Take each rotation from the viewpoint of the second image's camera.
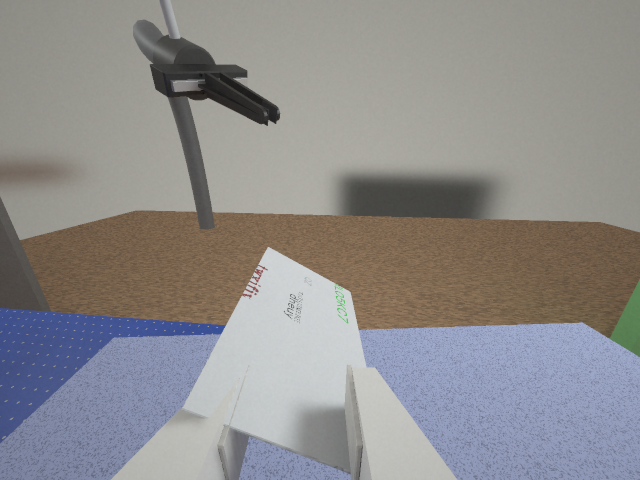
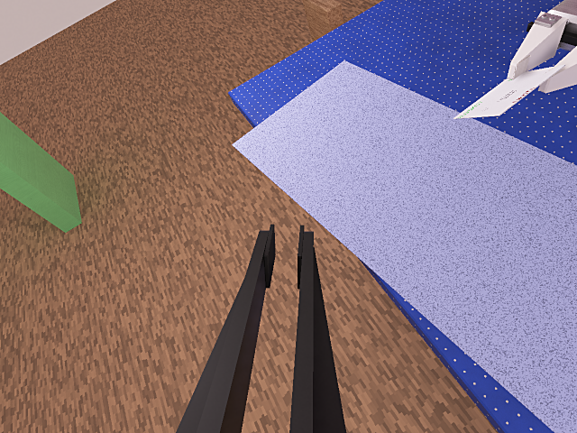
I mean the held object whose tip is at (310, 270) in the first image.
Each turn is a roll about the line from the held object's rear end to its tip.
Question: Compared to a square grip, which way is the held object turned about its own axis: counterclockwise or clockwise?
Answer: Counterclockwise
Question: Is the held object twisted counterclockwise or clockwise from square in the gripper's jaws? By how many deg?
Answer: Counterclockwise, 32°
